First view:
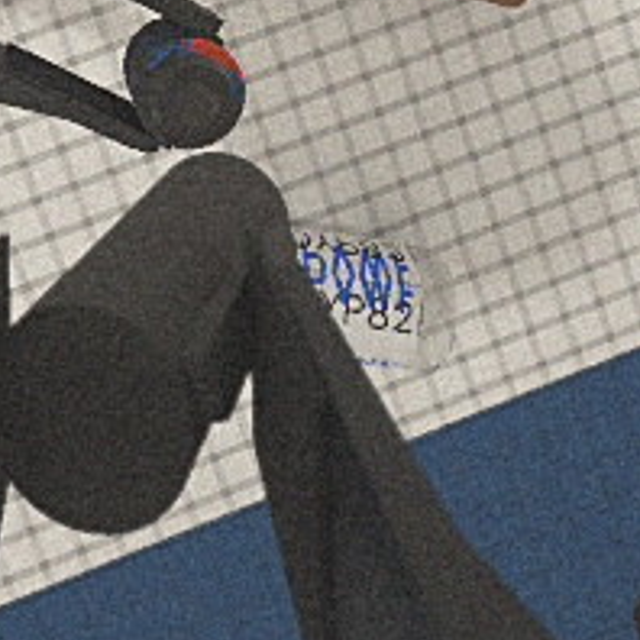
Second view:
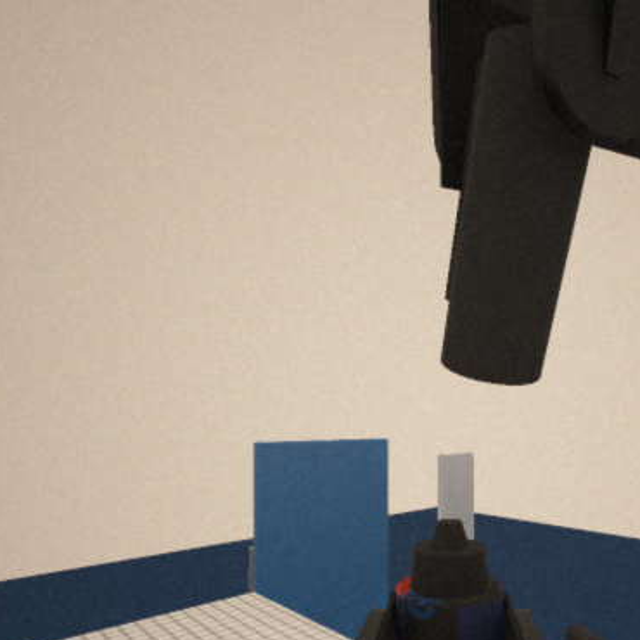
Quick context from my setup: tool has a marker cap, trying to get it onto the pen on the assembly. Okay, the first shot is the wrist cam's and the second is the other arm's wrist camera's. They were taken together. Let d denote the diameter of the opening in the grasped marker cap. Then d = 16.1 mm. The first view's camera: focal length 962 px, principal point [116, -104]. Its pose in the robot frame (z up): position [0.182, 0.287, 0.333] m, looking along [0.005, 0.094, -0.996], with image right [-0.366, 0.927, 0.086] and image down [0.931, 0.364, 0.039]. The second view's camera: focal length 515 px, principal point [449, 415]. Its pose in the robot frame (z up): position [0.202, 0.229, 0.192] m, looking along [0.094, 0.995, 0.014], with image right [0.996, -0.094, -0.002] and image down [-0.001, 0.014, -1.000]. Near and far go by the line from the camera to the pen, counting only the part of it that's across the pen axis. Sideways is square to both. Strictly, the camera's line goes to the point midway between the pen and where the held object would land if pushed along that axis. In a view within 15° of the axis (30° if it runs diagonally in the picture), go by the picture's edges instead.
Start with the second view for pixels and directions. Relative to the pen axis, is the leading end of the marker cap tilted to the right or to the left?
Left
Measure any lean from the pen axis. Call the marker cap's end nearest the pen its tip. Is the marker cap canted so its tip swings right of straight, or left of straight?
Left
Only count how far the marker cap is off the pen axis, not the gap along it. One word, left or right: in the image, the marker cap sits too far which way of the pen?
right
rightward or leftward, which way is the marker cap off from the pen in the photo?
rightward
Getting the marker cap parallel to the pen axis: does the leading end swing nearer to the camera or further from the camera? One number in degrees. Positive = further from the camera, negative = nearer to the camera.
-21
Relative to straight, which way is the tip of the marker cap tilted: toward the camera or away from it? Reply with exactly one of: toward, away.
away
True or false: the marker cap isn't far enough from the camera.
False
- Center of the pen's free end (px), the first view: [201, 111]
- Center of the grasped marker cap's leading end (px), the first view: [219, 222]
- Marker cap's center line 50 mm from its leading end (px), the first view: [97, 399]
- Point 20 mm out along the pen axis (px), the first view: [221, 146]
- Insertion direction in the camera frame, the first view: [-0.07, -0.03, 1.00]
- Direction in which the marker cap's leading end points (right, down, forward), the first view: [0.32, 0.00, 0.95]
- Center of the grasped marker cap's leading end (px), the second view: [490, 368]
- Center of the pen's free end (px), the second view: [449, 521]
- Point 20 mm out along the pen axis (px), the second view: [449, 417]
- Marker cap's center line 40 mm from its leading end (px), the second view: [531, 142]
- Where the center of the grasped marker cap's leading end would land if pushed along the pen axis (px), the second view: [490, 519]
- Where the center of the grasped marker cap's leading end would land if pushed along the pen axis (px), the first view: [189, 158]
